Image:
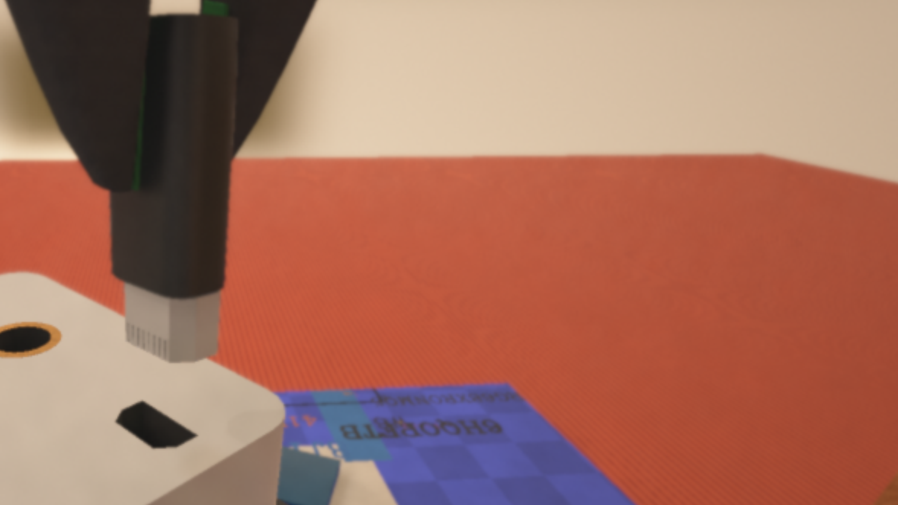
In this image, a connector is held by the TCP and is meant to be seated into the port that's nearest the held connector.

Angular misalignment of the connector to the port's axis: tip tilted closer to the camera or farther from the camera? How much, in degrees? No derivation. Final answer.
closer, 4°
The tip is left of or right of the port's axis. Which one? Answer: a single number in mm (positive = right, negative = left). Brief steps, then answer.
Tip at [165, 346], port at [151, 425]
Gap along the axis ≈ 19.9 mm
Pushed straight in, it lands at [167, 436]
Its miss has a component of 15.2 px right
Scale that way ≈ 5.03 px/mm
Offset = 15.2 / 5.03 = 3.0 mm
Answer: 3.0
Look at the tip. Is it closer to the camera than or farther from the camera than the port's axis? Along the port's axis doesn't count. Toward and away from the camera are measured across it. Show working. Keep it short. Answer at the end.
Tip at [165, 346], port at [151, 425]
Gap along the axis ≈ 19.9 mm
Pushed straight in, it lands at [167, 436]
Its miss has a component of 10.8 px closer to the camera
Scale that way ≈ 2.92 px/mm
Offset = 10.8 / 2.92 = 3.7 mm
Answer: closer
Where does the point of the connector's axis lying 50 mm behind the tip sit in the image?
[169, 24]
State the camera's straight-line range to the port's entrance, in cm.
12.2 cm
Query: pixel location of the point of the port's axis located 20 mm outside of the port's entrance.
[149, 336]
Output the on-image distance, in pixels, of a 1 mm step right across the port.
5.0
